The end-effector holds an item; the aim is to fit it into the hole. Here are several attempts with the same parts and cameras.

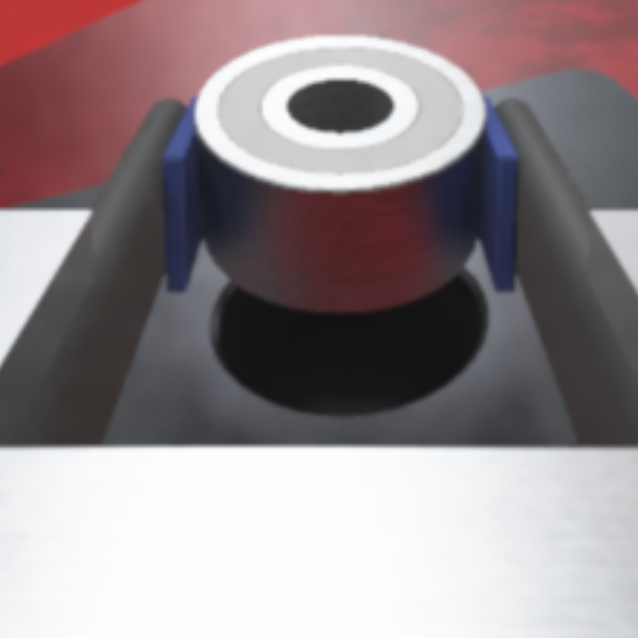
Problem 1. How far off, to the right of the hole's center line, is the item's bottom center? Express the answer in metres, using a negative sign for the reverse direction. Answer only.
0.000
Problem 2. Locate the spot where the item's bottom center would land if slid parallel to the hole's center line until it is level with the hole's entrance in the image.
[348, 325]

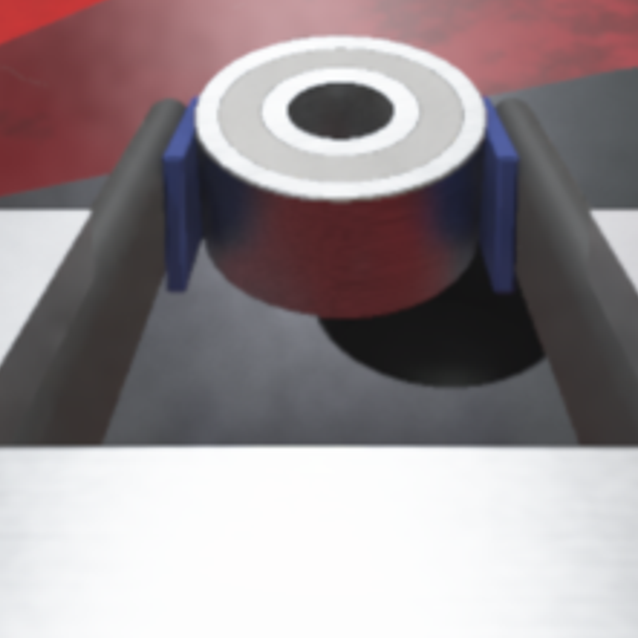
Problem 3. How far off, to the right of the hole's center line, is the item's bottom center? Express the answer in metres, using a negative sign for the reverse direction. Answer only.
-0.014
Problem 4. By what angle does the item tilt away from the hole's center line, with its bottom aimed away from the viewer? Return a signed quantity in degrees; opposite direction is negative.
0.0
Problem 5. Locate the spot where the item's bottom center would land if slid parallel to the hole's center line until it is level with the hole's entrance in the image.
[340, 353]

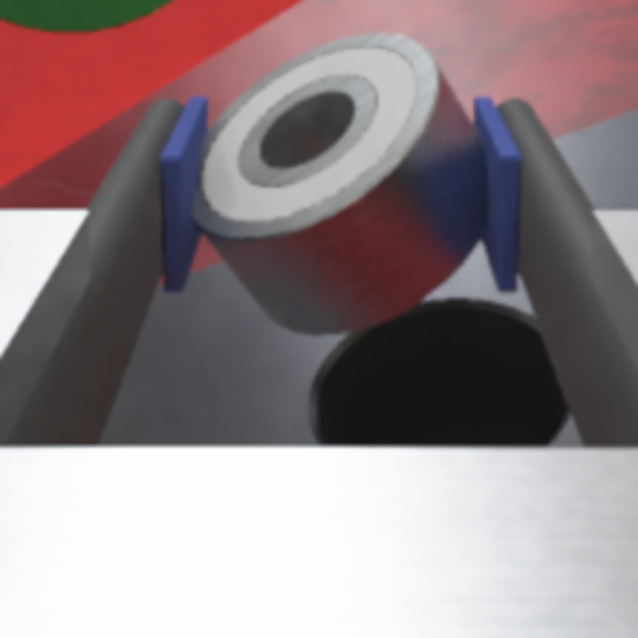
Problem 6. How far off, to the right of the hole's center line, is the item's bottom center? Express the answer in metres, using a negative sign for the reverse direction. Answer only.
-0.005
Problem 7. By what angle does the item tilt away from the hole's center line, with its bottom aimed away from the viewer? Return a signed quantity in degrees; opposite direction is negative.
2.6
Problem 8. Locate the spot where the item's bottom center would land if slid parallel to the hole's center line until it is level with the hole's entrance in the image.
[408, 400]

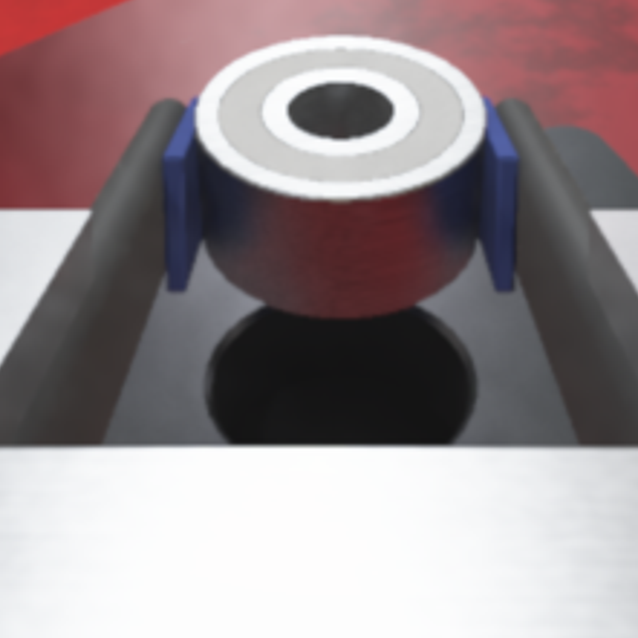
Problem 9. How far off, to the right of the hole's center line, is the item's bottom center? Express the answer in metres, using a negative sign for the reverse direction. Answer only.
0.000
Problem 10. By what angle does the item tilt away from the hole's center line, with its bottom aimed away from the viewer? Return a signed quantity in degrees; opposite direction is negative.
0.0
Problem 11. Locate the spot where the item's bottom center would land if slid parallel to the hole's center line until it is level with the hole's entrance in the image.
[340, 378]

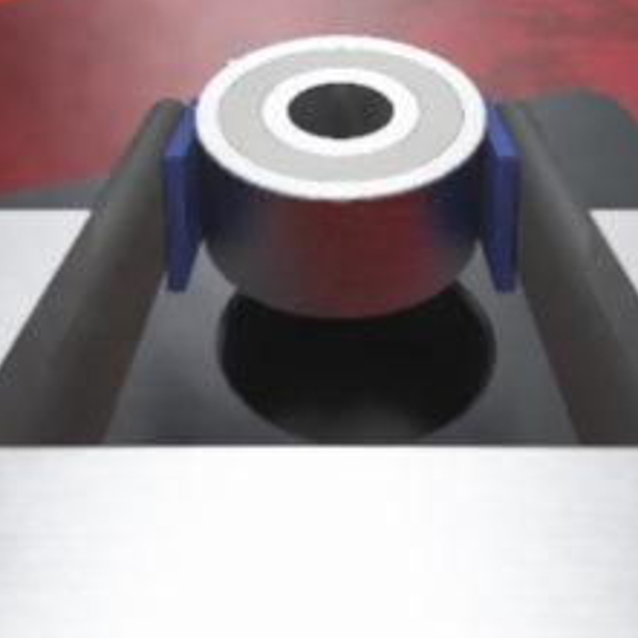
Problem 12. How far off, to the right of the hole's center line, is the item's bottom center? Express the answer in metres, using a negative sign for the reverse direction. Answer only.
-0.003
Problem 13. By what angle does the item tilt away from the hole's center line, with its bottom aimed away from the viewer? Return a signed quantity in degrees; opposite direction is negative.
-1.3
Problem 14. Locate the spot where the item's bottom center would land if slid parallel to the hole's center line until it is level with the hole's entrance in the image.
[335, 331]

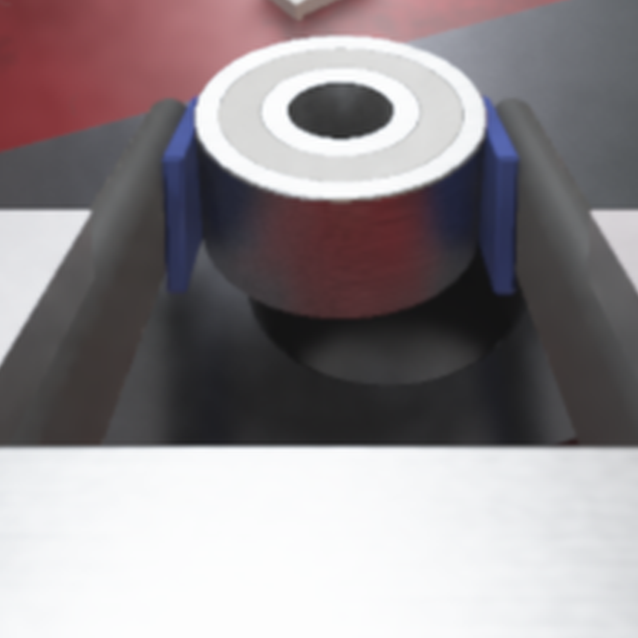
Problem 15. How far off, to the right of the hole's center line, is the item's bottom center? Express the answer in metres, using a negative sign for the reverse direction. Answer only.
-0.006
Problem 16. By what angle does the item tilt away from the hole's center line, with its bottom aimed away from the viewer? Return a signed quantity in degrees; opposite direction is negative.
-6.8
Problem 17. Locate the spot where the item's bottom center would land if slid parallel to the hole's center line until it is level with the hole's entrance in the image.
[344, 278]

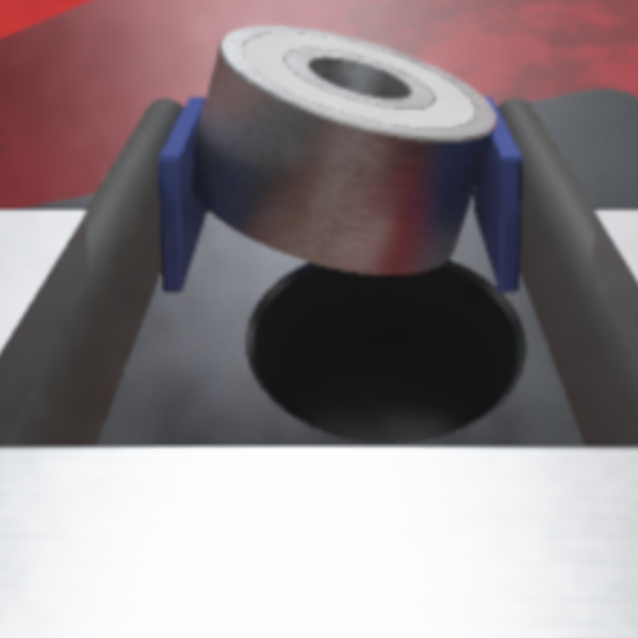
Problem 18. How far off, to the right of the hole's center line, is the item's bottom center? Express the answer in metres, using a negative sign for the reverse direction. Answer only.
-0.008
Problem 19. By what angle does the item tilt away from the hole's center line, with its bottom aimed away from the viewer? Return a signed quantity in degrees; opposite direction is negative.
-14.6
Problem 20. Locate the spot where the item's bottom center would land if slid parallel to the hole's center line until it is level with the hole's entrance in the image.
[324, 335]
